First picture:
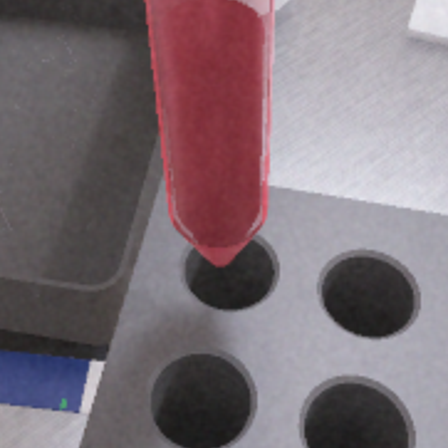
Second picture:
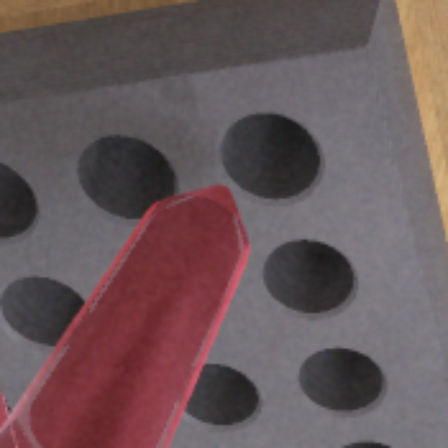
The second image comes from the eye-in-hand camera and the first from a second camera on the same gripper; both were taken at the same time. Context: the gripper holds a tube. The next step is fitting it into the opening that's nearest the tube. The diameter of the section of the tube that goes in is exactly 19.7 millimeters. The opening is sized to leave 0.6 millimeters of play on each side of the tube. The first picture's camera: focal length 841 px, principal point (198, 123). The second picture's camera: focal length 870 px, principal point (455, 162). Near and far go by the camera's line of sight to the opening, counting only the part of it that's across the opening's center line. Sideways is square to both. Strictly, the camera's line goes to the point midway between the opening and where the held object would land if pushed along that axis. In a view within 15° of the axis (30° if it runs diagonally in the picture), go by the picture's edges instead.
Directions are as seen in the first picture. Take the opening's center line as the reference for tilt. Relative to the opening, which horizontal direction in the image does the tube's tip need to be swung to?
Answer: Left

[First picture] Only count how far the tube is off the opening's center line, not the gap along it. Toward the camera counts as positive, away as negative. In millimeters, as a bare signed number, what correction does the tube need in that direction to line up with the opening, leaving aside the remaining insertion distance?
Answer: -6.5

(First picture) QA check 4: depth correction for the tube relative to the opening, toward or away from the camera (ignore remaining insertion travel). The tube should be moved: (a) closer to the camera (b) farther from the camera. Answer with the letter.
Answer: b

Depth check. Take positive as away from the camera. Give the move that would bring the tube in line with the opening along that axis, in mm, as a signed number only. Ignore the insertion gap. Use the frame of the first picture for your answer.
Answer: +6.5

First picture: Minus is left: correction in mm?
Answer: 2.1 mm

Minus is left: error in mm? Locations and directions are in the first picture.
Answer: -2.1 mm

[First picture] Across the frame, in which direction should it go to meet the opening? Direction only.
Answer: right
